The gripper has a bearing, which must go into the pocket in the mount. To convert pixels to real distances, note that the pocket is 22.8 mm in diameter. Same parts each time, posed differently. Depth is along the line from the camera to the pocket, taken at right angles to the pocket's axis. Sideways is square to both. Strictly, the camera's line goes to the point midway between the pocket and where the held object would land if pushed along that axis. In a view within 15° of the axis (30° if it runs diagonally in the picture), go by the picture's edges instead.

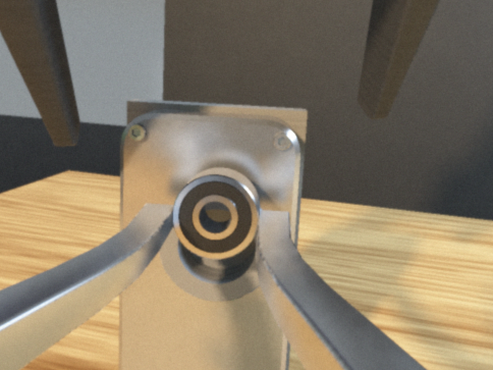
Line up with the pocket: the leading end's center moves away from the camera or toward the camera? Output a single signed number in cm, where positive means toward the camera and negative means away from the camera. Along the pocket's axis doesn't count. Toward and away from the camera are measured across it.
-1.3
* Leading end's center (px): [220, 207]
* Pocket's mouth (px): [216, 247]
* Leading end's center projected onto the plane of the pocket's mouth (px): [222, 201]
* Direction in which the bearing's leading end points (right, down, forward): [0.03, -0.10, 0.99]

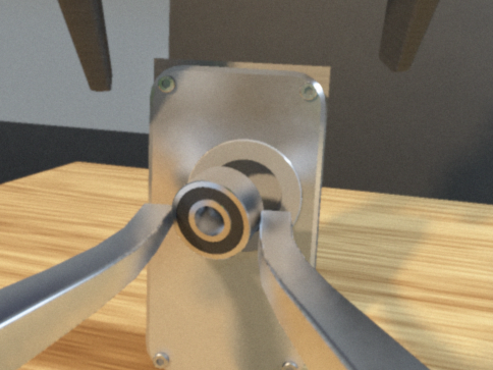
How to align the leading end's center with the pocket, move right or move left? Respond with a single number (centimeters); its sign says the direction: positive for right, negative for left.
0.4
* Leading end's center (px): [225, 204]
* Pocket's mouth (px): [243, 197]
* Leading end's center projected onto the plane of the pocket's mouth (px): [229, 193]
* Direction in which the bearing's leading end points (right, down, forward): [0.32, -0.28, 0.91]

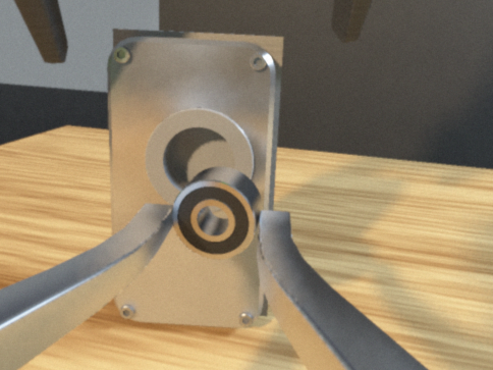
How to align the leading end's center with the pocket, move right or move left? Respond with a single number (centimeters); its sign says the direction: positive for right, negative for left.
-1.1
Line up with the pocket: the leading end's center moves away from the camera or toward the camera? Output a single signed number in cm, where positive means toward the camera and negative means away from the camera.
0.2
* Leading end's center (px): [223, 204]
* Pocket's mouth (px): [198, 162]
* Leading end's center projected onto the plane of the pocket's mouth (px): [230, 181]
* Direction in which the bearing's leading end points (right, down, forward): [0.17, -0.26, 0.95]

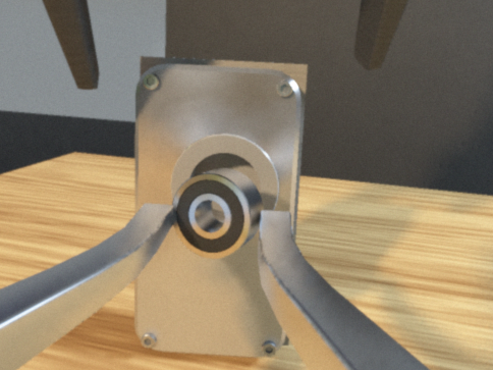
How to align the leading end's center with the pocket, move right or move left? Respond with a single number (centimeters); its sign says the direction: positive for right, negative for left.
-0.2
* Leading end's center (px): [225, 208]
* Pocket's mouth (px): [224, 188]
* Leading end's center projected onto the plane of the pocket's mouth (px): [231, 188]
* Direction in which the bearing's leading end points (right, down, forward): [0.30, -0.05, 0.95]

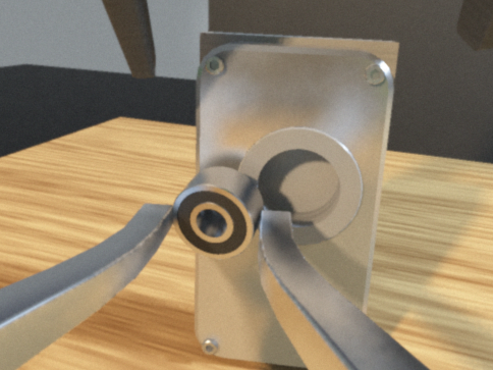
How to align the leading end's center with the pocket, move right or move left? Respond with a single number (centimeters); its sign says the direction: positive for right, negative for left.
1.8
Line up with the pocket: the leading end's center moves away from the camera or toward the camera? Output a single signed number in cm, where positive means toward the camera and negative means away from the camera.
0.9
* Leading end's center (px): [224, 203]
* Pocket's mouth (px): [298, 189]
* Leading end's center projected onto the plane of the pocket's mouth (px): [226, 198]
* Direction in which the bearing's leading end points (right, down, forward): [0.25, -0.37, 0.90]

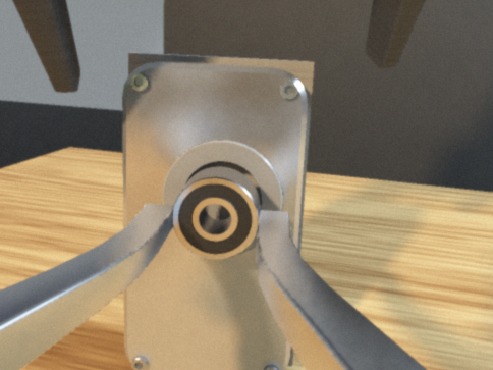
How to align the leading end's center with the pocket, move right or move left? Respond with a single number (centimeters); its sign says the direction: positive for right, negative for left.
0.0
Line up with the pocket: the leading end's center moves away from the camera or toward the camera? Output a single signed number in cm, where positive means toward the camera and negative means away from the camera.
0.0
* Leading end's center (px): [220, 205]
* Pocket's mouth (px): [222, 200]
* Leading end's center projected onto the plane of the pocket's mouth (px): [222, 200]
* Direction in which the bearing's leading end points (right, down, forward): [0.03, -0.19, 0.98]
